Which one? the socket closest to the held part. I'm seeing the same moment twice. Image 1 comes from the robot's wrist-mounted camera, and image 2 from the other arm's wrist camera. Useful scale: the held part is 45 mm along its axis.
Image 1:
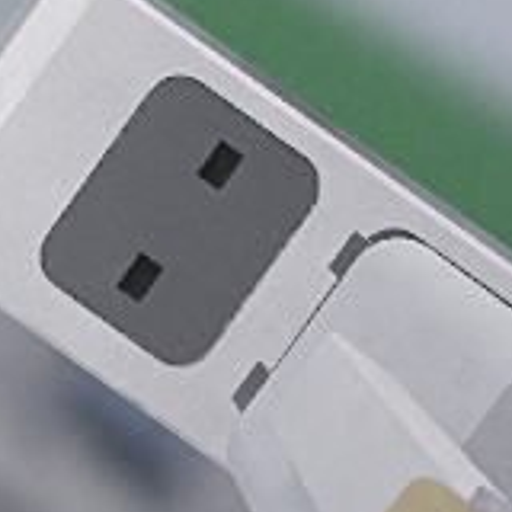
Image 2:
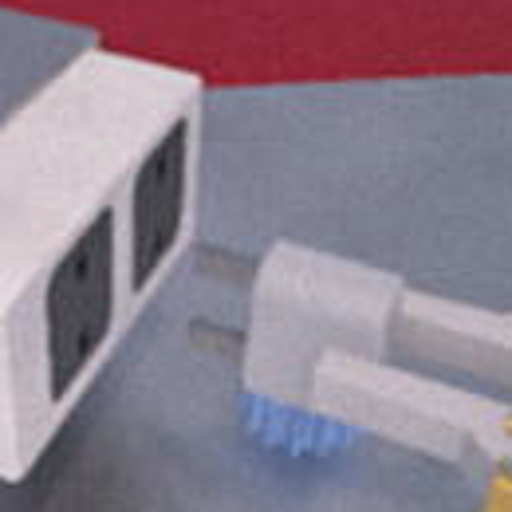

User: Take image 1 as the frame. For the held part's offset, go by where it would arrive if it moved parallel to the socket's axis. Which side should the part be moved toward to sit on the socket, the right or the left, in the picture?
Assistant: left
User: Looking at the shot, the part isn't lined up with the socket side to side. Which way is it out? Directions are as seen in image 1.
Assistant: Right
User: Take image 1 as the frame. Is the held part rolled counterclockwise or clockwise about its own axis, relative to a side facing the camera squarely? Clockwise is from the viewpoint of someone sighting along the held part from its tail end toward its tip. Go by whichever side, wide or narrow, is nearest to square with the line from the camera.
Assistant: counterclockwise
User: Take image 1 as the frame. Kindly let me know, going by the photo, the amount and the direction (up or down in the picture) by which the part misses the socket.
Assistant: Down, 5.8 mm
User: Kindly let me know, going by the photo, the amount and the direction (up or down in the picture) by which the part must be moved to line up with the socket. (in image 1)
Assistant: Up, 5.8 mm
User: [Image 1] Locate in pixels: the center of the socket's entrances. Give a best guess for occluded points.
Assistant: (180, 221)
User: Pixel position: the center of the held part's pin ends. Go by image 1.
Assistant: (303, 320)
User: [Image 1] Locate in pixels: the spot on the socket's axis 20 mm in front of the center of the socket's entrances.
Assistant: (217, 272)
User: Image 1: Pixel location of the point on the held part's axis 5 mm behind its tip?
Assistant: (318, 338)
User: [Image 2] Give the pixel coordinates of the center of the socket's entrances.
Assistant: (82, 305)
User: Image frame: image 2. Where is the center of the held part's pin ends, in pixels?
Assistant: (194, 294)
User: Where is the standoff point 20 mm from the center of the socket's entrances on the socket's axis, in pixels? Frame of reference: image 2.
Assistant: (163, 332)
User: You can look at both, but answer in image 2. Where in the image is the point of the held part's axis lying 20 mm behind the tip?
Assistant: (277, 321)
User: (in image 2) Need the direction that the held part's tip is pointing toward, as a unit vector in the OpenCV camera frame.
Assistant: [-0.91, -0.29, 0.29]
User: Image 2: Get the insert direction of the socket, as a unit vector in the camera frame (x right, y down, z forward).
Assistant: [-0.91, -0.29, 0.29]
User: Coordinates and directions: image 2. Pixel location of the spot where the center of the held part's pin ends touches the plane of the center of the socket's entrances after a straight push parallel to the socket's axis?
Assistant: (107, 267)
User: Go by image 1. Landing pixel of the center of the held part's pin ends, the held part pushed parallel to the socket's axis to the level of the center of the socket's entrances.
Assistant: (250, 258)
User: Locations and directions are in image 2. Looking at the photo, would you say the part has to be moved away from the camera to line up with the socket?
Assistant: No
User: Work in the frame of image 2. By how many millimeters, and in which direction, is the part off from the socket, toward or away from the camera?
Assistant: 7.8 mm away from the camera
